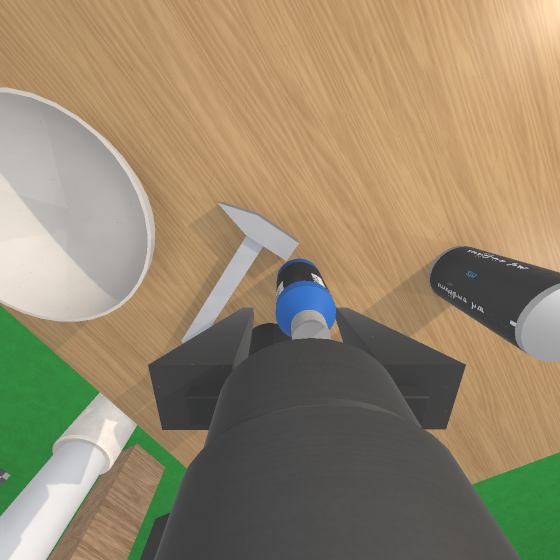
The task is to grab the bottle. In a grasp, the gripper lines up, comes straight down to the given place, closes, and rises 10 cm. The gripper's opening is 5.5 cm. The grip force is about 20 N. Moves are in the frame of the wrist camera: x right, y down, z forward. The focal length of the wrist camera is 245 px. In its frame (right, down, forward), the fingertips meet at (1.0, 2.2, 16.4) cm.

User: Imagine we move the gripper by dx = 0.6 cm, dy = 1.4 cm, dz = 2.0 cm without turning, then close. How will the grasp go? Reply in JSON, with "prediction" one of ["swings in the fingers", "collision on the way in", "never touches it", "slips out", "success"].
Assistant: {"prediction": "success"}

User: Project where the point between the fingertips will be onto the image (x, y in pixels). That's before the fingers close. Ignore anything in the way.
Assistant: (300, 327)

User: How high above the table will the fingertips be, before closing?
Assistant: 11.8 cm

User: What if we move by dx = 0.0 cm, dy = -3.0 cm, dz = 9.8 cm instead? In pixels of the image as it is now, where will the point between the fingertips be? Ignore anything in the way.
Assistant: (289, 272)

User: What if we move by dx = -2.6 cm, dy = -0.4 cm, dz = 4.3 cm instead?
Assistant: (261, 301)

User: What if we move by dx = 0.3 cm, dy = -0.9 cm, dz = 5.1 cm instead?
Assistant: (294, 294)

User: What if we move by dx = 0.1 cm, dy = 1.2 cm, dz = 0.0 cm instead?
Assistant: (295, 330)
